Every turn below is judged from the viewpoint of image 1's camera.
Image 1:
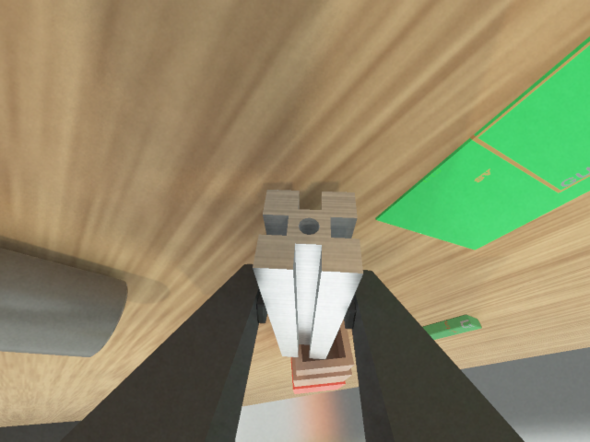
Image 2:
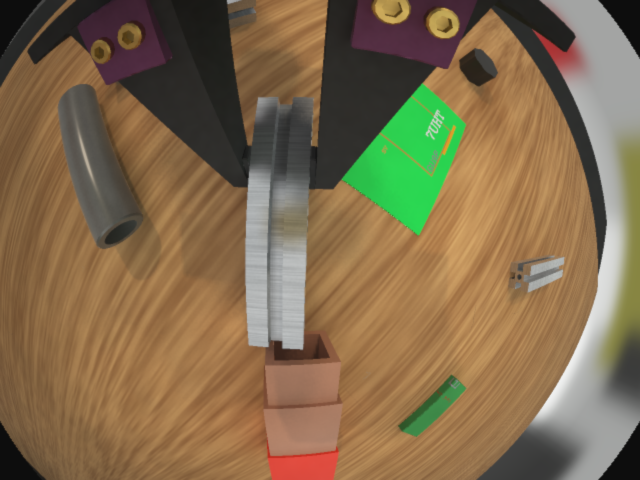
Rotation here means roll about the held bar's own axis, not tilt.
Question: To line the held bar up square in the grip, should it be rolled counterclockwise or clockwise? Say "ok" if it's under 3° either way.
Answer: ok
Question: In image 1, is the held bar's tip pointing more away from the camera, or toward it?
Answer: away
